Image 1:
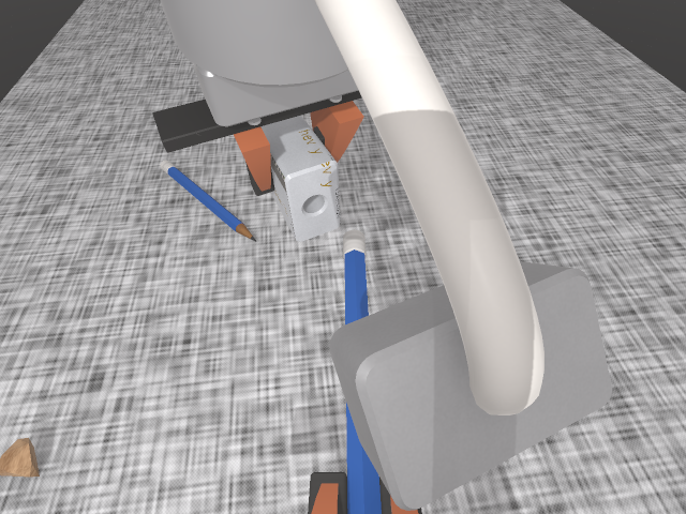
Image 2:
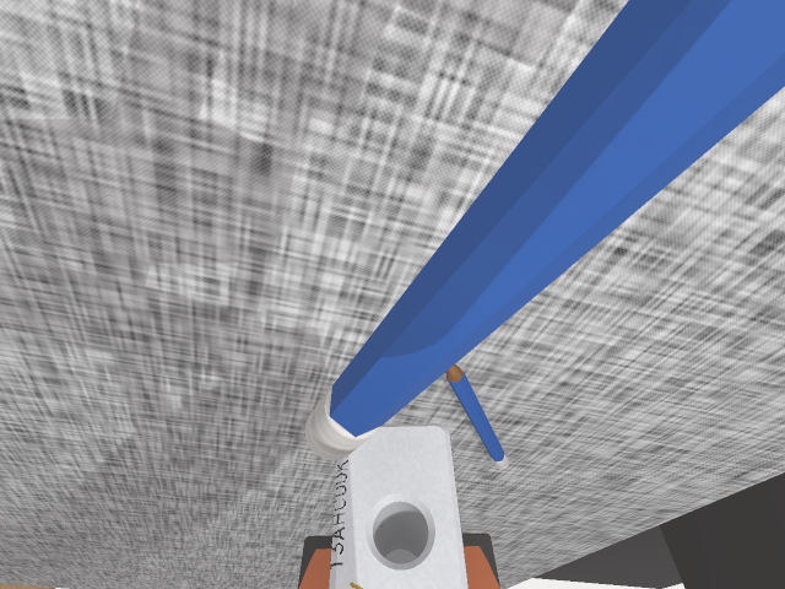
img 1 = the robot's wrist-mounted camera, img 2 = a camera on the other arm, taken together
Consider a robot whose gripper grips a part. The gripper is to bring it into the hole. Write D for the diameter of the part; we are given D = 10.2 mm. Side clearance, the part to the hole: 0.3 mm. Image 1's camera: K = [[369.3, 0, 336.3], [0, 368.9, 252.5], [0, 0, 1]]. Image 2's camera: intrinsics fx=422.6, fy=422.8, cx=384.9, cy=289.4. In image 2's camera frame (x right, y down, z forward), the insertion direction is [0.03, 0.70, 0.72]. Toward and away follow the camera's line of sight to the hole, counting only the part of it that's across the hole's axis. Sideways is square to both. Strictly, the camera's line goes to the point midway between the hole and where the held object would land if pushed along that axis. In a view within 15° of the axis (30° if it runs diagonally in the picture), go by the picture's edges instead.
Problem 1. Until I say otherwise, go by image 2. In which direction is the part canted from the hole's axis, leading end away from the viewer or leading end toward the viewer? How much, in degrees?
11° away
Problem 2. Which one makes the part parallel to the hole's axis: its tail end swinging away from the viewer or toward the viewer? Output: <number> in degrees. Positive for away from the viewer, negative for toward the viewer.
11
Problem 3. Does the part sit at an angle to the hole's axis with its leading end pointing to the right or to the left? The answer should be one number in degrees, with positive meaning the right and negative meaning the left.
-23
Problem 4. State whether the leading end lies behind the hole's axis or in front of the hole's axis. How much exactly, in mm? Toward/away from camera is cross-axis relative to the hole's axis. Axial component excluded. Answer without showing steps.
14.2 mm behind
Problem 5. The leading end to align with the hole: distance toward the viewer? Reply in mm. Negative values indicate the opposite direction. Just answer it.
14.2
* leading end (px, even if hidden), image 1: (353, 236)
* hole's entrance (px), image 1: (315, 206)
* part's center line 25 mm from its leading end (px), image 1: (355, 276)
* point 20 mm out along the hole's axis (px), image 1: (333, 234)
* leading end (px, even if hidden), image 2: (330, 433)
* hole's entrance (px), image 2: (400, 529)
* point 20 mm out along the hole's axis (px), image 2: (400, 492)
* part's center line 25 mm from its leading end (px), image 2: (384, 376)
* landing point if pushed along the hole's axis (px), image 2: (339, 466)
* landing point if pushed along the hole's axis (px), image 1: (340, 215)
